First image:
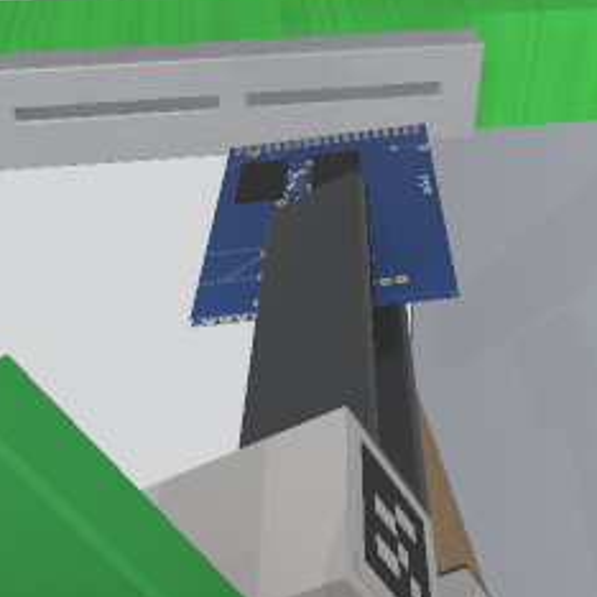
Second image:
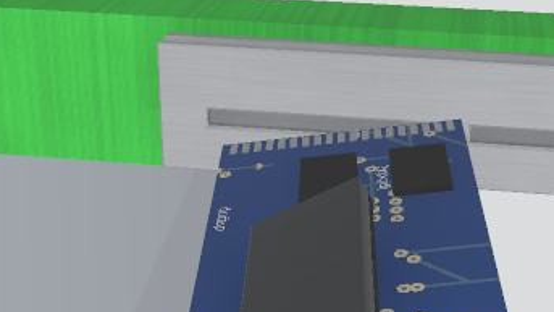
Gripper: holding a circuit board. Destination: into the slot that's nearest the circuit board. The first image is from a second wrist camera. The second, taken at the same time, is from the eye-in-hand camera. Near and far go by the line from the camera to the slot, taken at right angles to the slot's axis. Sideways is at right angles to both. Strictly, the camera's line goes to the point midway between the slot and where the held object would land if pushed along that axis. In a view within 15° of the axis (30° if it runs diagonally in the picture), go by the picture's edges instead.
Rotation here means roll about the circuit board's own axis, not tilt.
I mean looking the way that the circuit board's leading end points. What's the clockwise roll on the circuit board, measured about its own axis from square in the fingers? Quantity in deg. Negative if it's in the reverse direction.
20.9
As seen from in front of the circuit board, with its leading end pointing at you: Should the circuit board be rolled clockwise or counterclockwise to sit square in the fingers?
Clockwise
